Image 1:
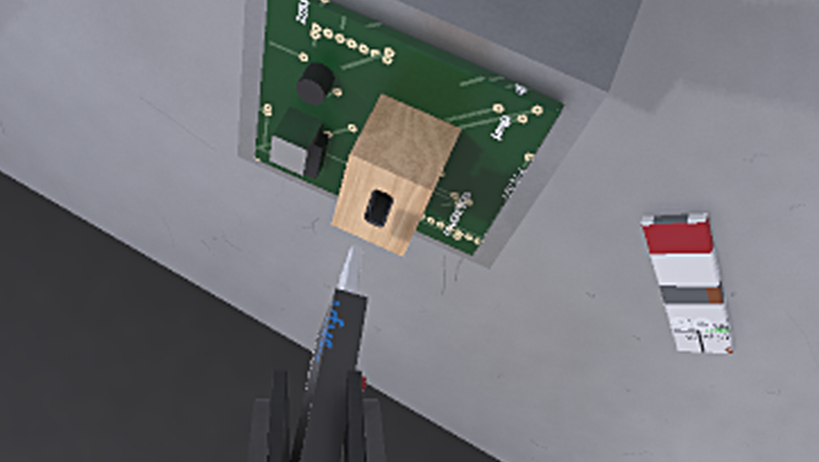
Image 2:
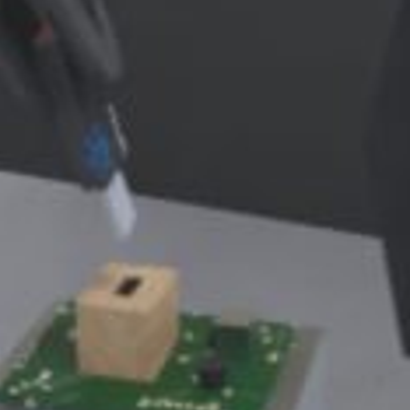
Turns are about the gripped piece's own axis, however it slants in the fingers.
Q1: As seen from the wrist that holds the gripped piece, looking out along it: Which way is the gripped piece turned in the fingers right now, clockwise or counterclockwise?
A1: Clockwise

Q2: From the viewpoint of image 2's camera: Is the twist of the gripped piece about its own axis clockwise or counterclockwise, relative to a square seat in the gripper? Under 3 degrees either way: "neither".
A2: Clockwise

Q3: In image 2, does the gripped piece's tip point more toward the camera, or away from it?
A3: Away

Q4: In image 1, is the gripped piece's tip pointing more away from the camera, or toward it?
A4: Away

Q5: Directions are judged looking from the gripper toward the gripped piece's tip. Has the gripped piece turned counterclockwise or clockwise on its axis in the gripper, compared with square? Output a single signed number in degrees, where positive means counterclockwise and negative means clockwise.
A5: -14
